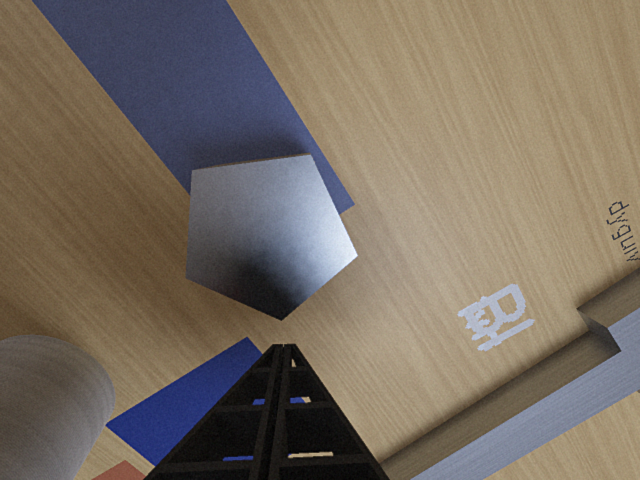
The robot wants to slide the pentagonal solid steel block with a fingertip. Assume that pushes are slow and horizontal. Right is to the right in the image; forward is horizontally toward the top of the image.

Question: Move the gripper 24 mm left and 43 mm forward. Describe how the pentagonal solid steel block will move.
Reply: It slides, and turns clockwise by about 20° (seen from above).

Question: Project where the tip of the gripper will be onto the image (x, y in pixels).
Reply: (200, 231)

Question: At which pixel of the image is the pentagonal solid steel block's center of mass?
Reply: (272, 227)

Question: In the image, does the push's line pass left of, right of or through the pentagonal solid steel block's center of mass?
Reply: Left of it
